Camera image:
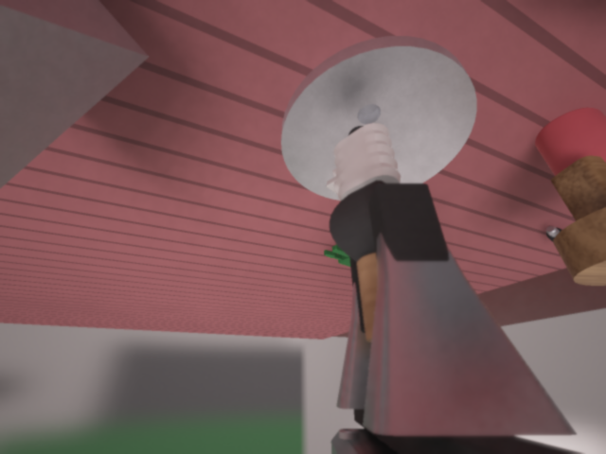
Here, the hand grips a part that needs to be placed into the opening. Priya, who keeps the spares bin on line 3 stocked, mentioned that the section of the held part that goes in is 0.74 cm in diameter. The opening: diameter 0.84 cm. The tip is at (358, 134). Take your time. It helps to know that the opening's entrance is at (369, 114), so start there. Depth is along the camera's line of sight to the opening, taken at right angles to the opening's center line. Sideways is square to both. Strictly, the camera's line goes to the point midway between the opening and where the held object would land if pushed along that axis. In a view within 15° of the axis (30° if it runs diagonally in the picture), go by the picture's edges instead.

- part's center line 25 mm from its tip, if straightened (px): (368, 191)
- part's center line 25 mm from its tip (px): (368, 191)
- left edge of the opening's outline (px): (357, 118)
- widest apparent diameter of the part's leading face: 22 px
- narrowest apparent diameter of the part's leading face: 17 px
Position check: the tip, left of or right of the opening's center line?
left
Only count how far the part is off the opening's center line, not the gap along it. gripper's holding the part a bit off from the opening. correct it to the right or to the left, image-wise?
to the right
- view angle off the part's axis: 41°
